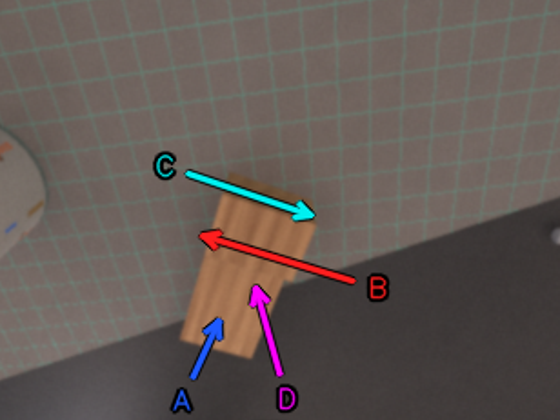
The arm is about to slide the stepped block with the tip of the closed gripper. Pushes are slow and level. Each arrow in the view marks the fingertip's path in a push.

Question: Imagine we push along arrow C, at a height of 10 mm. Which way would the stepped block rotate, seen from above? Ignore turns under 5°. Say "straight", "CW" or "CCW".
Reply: CW
